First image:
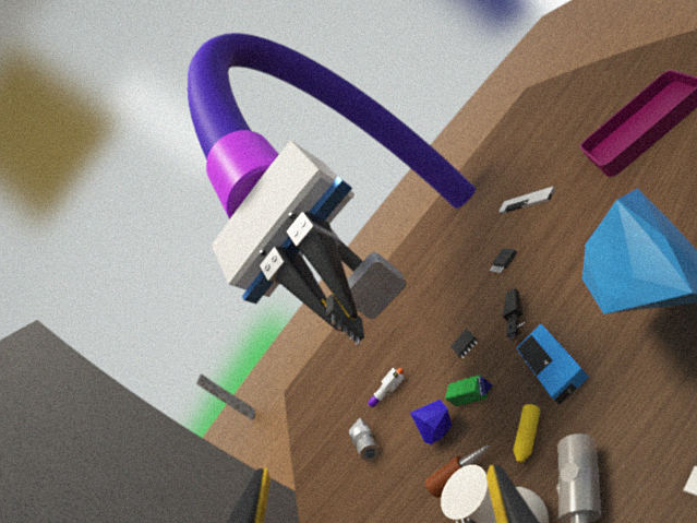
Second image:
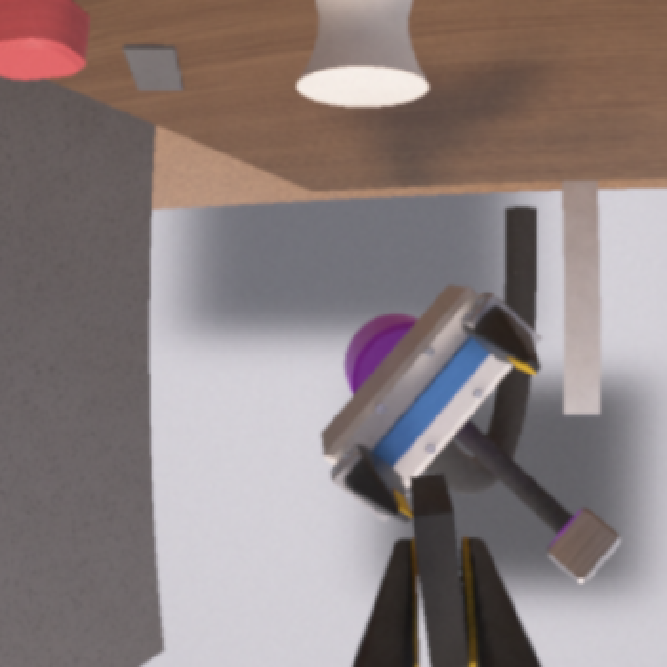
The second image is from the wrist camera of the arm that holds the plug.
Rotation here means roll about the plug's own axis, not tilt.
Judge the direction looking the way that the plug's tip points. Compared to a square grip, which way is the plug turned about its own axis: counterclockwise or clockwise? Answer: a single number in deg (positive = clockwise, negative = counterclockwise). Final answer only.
-6

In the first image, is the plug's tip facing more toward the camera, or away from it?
toward

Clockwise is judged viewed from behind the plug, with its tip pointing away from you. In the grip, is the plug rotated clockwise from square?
no

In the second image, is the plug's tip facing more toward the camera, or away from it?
away

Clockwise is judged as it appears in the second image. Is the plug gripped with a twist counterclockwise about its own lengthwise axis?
yes

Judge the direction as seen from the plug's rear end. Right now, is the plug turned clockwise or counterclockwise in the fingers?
counterclockwise
